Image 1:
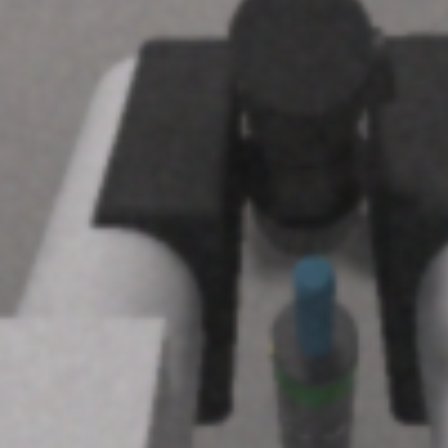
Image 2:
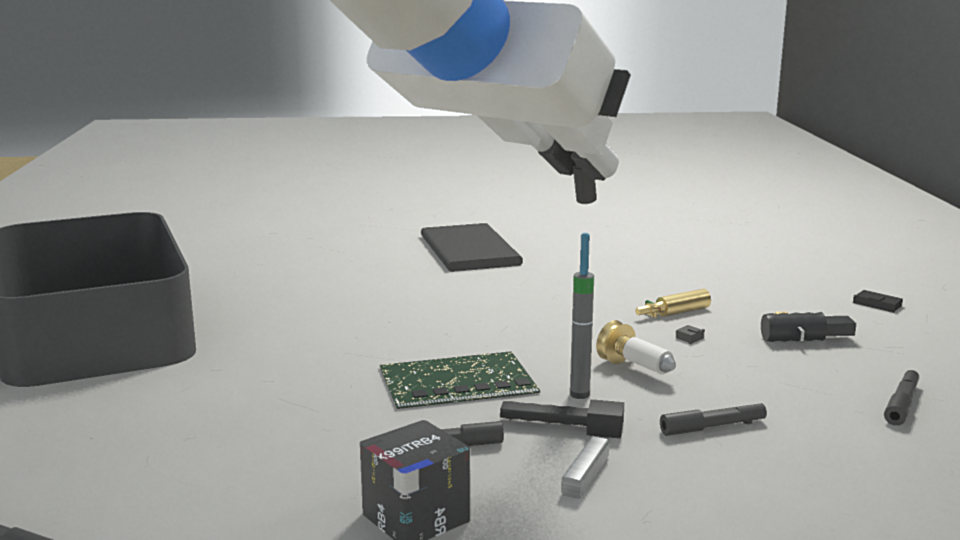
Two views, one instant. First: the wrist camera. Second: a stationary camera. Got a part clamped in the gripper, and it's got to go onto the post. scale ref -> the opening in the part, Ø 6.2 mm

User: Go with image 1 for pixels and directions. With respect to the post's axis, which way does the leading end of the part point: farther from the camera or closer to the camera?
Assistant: farther
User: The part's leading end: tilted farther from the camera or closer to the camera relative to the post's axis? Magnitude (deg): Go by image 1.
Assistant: farther, 14 degrees
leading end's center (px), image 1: [305, 199]
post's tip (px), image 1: [313, 275]
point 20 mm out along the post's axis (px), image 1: [313, 216]
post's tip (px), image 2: [585, 233]
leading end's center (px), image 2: [586, 199]
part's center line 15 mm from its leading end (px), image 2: [584, 177]
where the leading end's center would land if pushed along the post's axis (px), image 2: [585, 232]
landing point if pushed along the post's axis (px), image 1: [307, 263]
